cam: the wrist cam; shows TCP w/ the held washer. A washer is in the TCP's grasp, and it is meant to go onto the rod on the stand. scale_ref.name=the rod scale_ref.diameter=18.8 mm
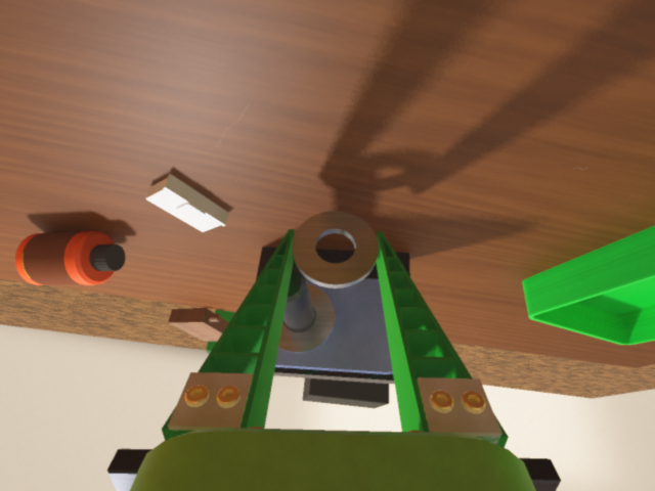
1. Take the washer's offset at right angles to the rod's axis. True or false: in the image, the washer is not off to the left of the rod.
True
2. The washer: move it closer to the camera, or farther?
Closer
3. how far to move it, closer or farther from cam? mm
closer, 10.3 mm
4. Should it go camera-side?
Yes.
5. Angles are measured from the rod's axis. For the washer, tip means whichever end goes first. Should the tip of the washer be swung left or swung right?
It should be swung right.
